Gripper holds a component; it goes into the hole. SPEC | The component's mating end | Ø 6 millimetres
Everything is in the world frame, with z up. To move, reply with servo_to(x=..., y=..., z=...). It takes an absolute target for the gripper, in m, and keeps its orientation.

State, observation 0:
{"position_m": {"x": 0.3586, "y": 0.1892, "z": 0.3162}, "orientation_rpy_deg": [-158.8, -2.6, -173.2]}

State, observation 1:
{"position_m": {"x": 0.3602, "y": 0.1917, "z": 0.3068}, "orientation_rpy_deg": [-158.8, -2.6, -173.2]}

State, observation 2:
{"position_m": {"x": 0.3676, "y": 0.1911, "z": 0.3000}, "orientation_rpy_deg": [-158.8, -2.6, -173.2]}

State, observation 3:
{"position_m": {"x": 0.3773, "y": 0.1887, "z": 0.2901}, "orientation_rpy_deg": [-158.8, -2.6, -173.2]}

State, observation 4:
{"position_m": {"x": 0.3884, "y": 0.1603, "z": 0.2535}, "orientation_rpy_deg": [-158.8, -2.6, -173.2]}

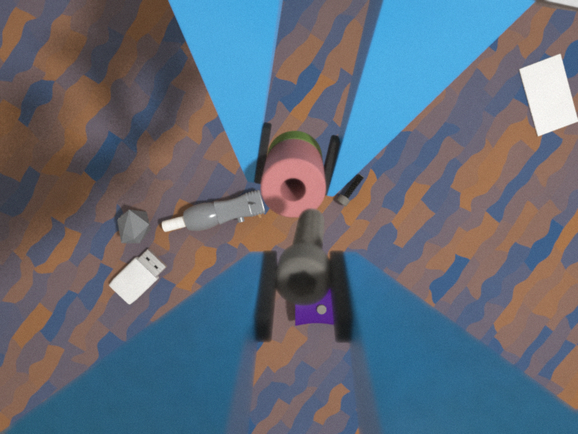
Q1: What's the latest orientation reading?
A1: [-158.8, -2.6, -173.2]

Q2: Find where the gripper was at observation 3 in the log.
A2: {"x": 0.3773, "y": 0.1887, "z": 0.2901}
